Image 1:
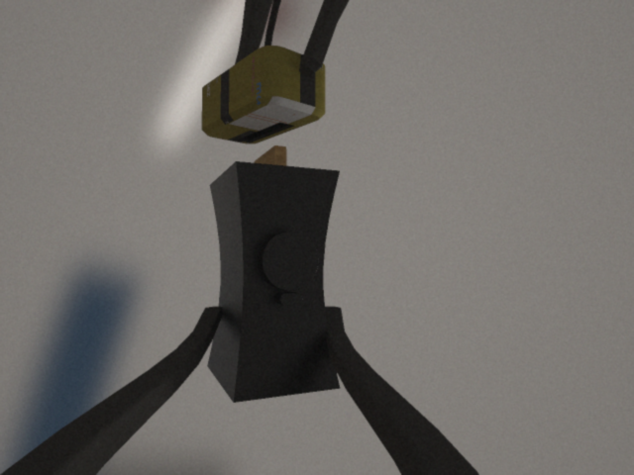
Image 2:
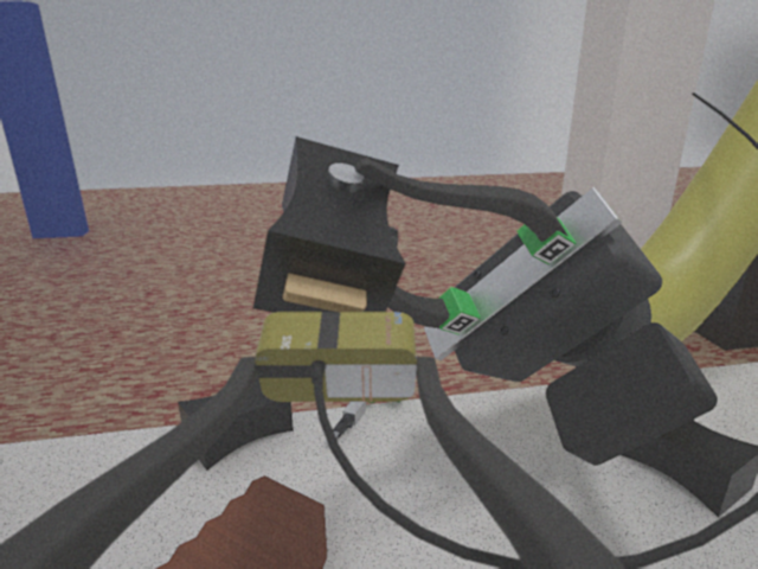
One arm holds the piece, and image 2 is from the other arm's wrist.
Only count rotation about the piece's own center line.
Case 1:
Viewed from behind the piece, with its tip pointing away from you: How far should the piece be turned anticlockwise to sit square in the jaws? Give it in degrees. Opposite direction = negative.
22
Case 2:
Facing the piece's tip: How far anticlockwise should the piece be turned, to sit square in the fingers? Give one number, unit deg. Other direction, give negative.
-22
